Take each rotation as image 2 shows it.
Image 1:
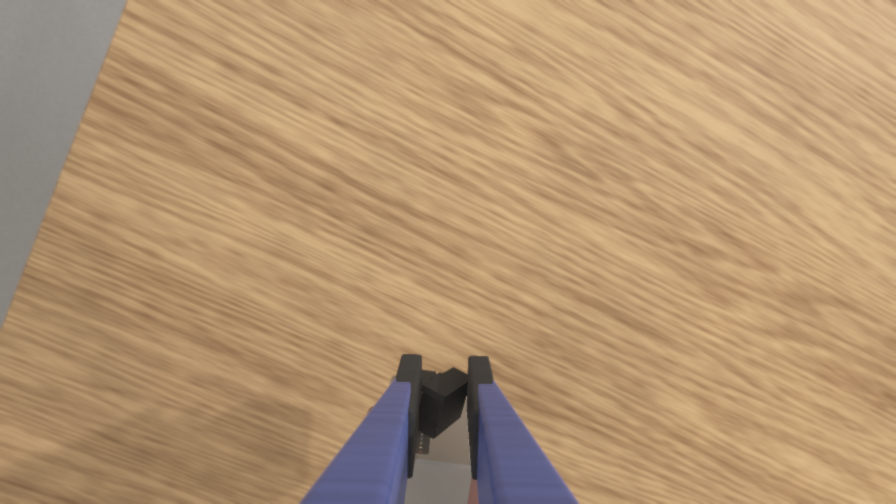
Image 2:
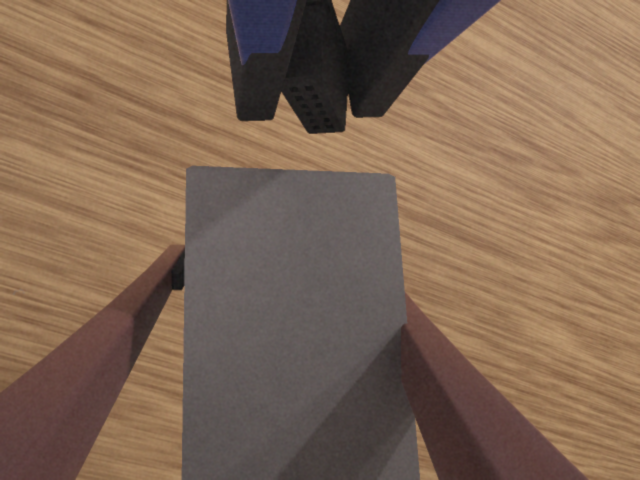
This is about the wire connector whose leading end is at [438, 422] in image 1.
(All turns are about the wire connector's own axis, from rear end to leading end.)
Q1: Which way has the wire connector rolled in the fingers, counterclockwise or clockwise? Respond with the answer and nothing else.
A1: counterclockwise
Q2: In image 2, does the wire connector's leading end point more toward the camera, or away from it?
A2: toward
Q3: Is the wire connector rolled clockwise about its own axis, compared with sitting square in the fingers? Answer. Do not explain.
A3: no
